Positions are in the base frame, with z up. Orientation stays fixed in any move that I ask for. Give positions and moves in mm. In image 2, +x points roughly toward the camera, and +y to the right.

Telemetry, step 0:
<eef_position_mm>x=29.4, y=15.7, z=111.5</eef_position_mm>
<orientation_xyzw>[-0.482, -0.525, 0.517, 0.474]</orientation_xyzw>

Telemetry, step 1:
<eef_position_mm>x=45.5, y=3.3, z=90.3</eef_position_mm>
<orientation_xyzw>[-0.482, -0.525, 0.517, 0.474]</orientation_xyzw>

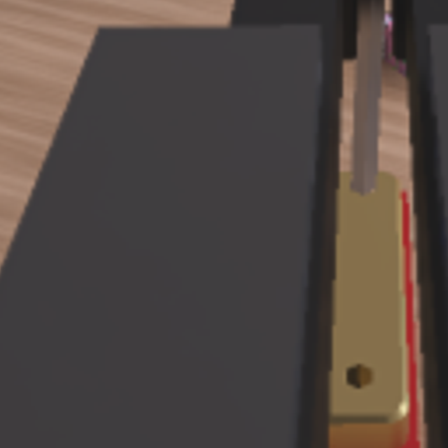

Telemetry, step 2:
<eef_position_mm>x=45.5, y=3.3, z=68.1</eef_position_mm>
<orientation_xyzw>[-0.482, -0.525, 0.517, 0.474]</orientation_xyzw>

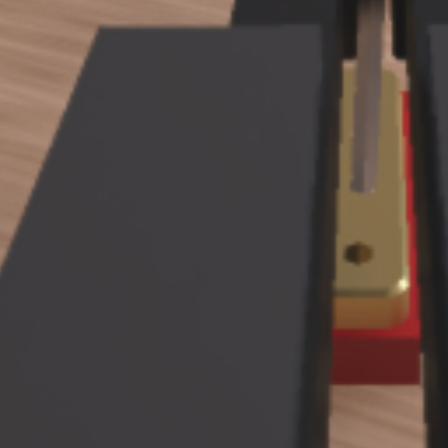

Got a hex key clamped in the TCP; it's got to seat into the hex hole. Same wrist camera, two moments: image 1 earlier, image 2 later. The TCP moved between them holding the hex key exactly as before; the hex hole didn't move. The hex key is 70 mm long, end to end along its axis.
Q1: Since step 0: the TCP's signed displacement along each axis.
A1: x=16.1, y=-12.4, z=-43.4
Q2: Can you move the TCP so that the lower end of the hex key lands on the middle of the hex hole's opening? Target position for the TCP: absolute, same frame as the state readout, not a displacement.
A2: x=44.3, y=2.3, z=55.5
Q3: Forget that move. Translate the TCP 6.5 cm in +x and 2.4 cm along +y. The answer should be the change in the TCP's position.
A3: x=65.0, y=24.0, z=0.0
